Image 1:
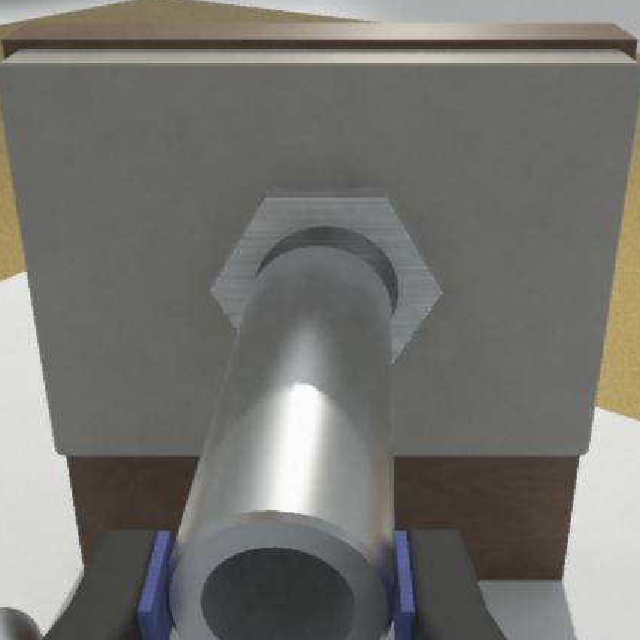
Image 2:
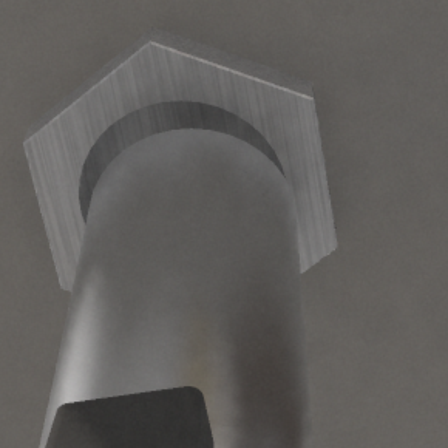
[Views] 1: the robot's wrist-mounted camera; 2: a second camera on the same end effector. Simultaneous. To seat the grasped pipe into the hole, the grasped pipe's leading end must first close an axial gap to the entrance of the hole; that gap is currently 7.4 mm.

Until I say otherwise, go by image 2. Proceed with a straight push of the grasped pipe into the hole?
Not yet. Tilt the grasped pipe's tail end 3° towards the camera, pivoting on its tip. Move the grasped pipe 2 mm left and 1 mm towards the camera. Then slide it straight in.
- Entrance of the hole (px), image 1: x=326, y=293
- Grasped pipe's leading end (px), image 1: x=319, y=312
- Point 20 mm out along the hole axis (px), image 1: x=325, y=328
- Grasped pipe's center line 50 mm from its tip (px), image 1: x=304, y=418
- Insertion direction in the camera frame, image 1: [0.00, -0.43, 0.90]
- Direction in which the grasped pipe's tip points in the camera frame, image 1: [0.05, -0.43, 0.90]
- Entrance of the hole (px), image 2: x=183, y=197
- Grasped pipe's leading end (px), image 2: x=193, y=222
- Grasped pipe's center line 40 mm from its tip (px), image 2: x=184, y=347
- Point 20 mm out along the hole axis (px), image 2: x=177, y=247
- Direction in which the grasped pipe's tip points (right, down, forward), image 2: [-0.01, -0.47, 0.88]
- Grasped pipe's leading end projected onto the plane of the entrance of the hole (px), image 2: x=194, y=204
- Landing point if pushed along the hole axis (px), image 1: x=319, y=299
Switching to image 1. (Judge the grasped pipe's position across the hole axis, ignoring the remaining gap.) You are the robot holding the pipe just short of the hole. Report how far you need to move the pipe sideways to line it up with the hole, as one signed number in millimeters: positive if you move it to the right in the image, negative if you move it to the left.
+2 mm
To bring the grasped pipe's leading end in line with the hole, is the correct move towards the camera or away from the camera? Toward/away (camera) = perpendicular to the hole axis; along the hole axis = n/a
Towards
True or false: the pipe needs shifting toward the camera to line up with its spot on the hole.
True
